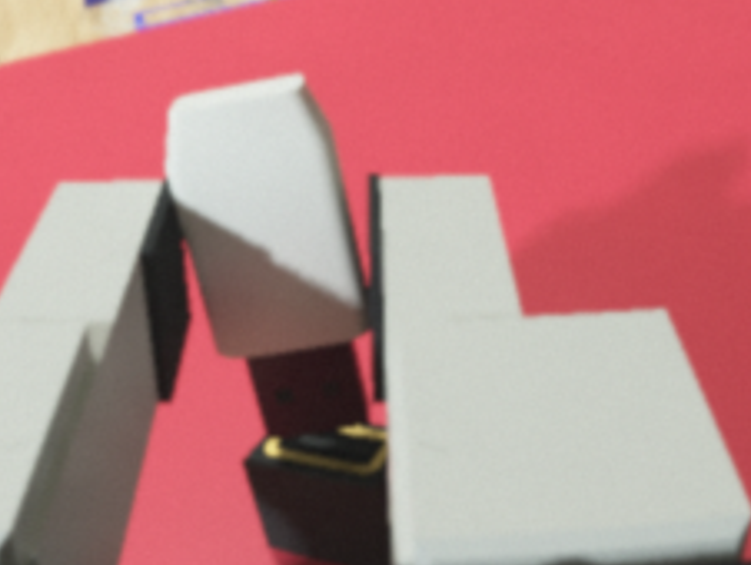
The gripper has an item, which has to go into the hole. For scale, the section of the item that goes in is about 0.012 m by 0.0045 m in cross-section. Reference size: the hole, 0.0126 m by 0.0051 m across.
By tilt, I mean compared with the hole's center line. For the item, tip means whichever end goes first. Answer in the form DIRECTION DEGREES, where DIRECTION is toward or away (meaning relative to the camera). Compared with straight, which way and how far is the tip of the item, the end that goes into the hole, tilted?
toward 6
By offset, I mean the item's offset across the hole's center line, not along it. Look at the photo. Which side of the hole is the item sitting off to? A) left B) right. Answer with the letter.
A
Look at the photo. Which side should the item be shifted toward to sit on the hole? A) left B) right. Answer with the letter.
B
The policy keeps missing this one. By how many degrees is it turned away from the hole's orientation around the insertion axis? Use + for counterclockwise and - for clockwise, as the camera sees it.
28°
